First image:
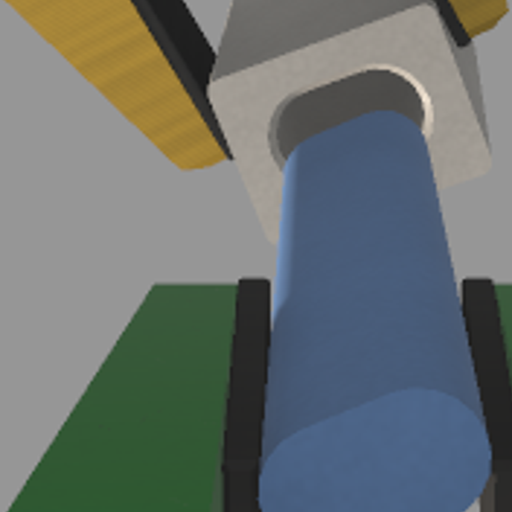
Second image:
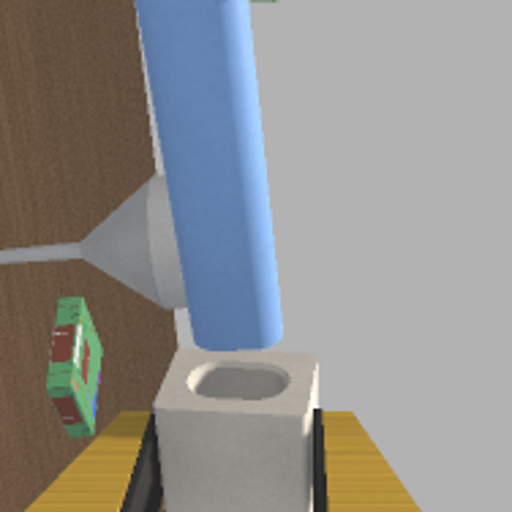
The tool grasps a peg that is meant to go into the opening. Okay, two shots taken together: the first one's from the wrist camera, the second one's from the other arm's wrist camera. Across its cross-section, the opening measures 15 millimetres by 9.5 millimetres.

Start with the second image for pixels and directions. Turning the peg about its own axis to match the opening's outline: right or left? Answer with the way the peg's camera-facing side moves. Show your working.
Across its tip, its midline runs from [194, 335] to [282, 333]
Matched to the opening, that would run from [194, 334] to [282, 334]
So it's rolled about 2° right
Answer: left

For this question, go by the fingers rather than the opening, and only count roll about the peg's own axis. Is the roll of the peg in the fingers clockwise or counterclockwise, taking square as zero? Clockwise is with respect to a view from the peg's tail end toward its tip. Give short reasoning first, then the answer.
Across its tip, its midline runs from [194, 335] to [282, 333]
Square in the fingers, that would run from [200, 325] to [277, 343]
So it's rolled about 23° counterclockwise
Answer: counterclockwise

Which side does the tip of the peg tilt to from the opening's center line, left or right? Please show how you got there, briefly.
Tip at [238, 334]
30 mm back along its center line: [213, 156]
If it were straight, that would be at [227, 150]
The difference has a component of 14.6 px left
At about 7.15 px/mm, that's 14.6 / 7.15 = 2.0 mm
Its tail end leans asin(2.0 / 30) = 4° that way, so its tip points right
Answer: right

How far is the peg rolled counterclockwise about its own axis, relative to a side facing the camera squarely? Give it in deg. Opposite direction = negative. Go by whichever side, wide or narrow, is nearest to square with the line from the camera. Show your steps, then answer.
Across its tip, its midline runs from [194, 335] to [282, 333]
Square to the camera, that would run from [193, 340] to [282, 328]
So it's rolled about 11° clockwise
Answer: -11

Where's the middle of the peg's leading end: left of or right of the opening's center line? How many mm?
right, 0.4 mm

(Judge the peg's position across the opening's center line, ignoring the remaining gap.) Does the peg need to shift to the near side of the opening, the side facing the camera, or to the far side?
near

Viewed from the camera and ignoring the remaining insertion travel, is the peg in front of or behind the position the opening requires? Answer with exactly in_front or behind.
behind
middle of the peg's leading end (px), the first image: [356, 167]
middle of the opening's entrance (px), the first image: [350, 127]
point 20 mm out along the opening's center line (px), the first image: [347, 192]
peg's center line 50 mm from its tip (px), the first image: [365, 316]
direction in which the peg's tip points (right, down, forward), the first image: [0.00, -0.25, 0.97]
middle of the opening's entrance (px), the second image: [238, 379]
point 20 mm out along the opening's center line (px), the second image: [232, 266]
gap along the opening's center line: 7.3 mm
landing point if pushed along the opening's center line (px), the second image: [240, 373]
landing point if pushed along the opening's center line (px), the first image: [357, 144]

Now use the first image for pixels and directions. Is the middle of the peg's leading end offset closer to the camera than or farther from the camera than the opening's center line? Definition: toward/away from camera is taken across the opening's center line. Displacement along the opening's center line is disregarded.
farther

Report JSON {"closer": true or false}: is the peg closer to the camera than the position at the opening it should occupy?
{"closer": false}

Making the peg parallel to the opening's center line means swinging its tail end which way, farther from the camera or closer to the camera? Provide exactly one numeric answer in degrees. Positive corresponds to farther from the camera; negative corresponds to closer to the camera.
5

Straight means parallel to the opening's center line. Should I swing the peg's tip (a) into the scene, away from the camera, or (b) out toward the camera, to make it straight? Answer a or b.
b

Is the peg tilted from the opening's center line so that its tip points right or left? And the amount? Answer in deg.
left, 1°

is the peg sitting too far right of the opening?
yes
